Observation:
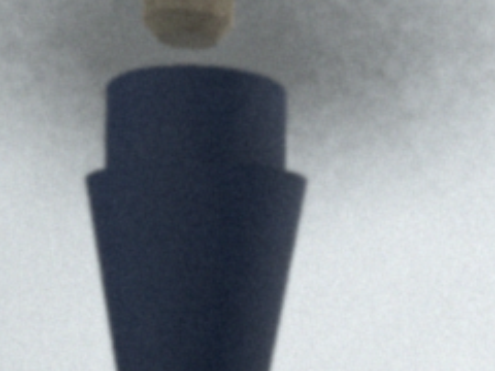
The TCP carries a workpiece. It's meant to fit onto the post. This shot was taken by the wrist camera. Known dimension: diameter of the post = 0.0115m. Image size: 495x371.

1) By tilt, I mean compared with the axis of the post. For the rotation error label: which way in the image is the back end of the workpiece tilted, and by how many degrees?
Right, 2.2°
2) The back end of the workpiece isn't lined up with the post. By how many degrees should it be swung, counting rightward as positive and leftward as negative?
-2.2°
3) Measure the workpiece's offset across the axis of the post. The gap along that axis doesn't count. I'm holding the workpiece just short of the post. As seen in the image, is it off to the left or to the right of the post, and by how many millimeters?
To the right, 2 mm
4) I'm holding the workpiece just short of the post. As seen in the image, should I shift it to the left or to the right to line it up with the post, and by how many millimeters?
To the left, 2 mm
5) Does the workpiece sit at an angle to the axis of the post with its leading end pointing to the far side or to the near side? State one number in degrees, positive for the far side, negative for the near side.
1.5
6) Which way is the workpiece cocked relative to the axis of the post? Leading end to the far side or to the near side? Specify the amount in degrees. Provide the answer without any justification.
1.5 degrees to the far side
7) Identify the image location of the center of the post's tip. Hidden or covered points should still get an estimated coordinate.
(186, 40)
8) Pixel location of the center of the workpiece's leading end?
(196, 91)
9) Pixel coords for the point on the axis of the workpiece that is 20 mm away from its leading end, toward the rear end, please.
(194, 252)
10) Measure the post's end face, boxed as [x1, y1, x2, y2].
[156, 31, 216, 49]
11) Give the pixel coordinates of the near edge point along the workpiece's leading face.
(198, 63)
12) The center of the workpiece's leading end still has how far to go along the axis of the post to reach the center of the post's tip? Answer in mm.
6 mm
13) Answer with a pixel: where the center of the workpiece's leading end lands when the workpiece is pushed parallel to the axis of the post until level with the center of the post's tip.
(199, 42)
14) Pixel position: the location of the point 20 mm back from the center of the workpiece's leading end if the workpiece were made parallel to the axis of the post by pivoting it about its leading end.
(188, 252)
